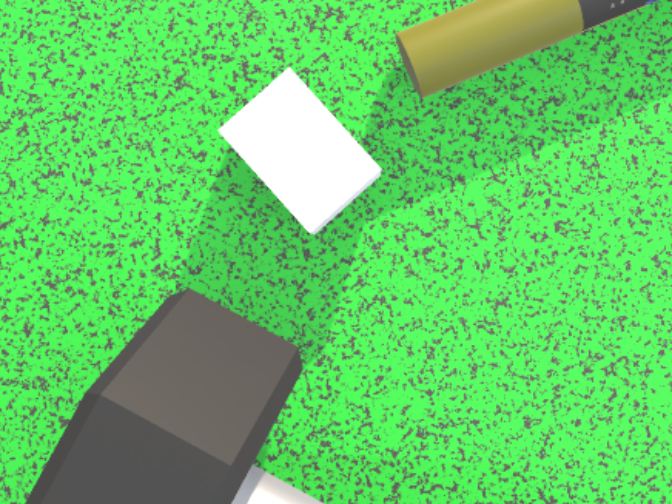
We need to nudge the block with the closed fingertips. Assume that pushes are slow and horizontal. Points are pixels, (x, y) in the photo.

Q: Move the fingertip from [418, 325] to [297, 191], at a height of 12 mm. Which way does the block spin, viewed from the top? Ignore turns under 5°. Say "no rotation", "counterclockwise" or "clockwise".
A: clockwise
